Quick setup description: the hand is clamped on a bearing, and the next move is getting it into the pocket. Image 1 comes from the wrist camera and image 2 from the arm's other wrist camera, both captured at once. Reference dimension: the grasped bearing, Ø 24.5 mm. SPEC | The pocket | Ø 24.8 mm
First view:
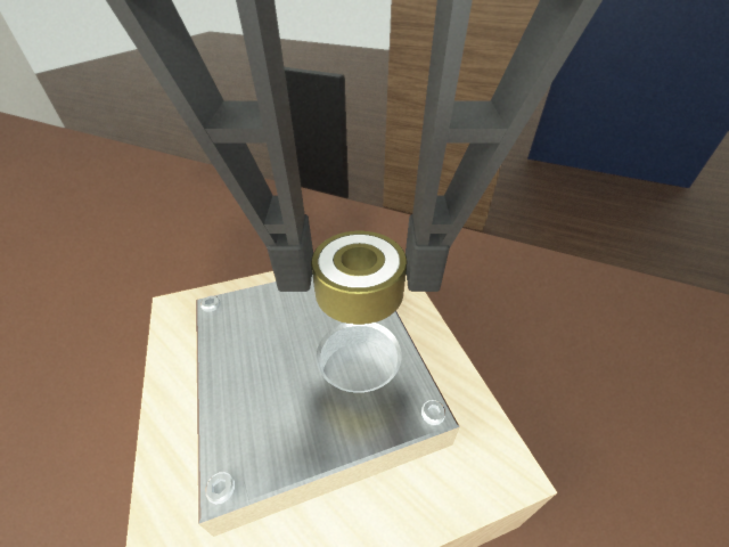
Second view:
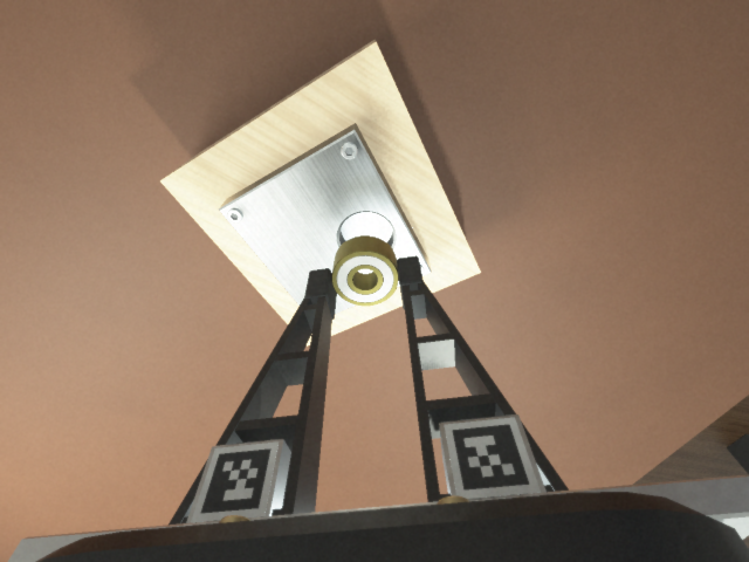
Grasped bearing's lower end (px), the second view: (365, 263)
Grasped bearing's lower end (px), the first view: (359, 290)
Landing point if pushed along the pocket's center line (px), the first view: (360, 345)
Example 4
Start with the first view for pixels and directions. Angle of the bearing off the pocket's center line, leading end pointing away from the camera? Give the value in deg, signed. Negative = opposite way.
0
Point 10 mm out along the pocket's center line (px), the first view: (358, 334)
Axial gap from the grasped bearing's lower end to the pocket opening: 2.6 cm
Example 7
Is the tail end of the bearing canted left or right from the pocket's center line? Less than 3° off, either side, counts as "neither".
neither
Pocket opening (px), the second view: (366, 238)
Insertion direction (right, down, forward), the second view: [-0.01, -0.56, 0.83]
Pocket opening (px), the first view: (358, 353)
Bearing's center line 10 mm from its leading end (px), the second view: (365, 277)
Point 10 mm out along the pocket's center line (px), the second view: (366, 249)
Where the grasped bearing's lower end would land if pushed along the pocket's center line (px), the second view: (366, 233)
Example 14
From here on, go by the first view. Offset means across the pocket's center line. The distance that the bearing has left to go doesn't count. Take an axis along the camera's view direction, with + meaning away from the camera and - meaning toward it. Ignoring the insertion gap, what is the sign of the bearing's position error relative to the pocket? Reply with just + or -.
+
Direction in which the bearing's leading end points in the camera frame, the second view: [-0.01, -0.56, 0.83]
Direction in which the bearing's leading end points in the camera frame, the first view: [0.00, 0.73, 0.68]
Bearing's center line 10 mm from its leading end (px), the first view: (359, 263)
